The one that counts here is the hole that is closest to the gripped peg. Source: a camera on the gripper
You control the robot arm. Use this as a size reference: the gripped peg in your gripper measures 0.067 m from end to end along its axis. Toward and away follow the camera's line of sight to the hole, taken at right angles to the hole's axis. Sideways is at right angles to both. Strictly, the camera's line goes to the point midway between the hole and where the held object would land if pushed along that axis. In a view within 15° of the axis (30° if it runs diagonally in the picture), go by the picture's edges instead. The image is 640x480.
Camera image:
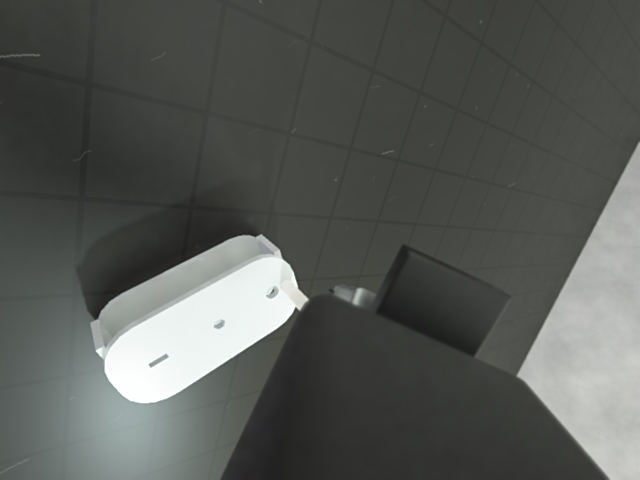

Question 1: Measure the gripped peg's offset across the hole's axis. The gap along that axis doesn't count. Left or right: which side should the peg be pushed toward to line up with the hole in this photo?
left
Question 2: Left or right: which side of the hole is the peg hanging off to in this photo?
right
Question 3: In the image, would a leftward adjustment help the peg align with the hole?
Yes
